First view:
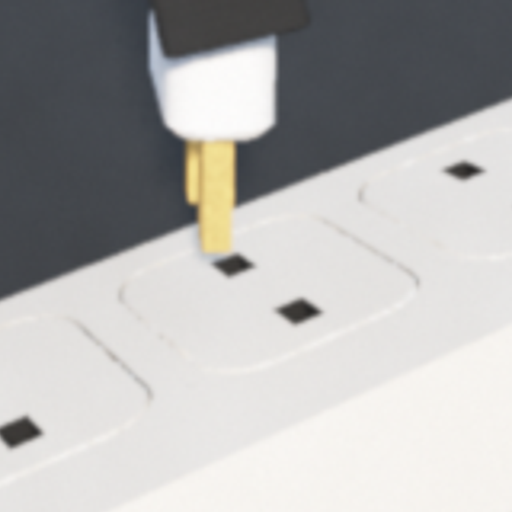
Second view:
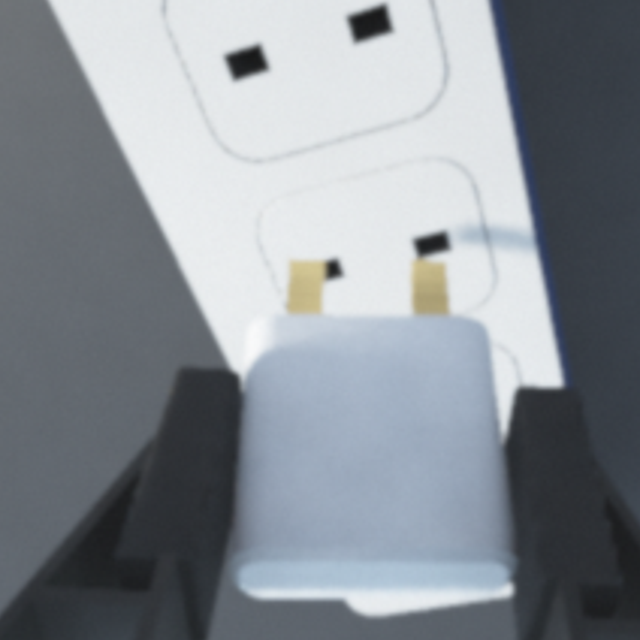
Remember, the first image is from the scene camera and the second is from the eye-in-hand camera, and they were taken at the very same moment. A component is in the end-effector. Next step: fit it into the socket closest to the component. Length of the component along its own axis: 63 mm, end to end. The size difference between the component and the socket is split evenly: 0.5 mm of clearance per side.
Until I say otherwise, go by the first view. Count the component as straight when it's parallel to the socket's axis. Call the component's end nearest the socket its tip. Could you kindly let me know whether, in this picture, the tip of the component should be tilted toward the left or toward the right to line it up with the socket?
The tip should be tilted toward the right.

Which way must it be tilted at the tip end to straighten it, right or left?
right

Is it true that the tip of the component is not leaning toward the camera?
No

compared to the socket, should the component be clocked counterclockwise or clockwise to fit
counterclockwise

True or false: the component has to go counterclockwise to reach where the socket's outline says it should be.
True.

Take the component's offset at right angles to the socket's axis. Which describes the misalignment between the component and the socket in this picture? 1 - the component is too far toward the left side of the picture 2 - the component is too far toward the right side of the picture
1

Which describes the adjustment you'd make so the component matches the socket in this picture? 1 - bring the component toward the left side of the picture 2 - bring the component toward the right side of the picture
2

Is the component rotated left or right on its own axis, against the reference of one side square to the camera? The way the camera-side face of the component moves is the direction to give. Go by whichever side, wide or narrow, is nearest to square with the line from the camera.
Right

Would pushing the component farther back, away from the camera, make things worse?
No

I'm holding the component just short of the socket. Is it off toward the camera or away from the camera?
It's off toward the camera.

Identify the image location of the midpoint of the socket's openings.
[264, 287]

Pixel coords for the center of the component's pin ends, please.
[207, 221]

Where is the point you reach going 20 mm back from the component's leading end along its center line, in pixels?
[209, 86]

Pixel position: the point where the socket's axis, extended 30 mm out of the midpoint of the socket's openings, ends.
[221, 100]

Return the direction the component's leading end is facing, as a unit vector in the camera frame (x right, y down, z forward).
[-0.05, 0.97, 0.25]

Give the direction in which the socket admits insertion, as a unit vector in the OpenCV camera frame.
[0.16, 0.92, 0.36]

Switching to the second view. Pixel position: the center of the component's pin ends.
[367, 265]

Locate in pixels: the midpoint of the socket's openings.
[377, 258]

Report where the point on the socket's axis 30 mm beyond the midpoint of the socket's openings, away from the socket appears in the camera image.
[371, 346]

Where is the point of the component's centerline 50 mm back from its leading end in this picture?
[372, 501]

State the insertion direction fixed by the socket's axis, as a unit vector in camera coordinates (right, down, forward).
[0.05, -0.66, 0.75]

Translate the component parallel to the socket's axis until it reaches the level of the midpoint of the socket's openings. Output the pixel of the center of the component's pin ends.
[370, 230]

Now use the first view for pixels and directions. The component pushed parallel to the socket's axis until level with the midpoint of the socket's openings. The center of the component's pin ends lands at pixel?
[227, 302]

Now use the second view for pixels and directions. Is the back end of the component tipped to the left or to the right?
right

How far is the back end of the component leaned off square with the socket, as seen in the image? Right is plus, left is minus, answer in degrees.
4°
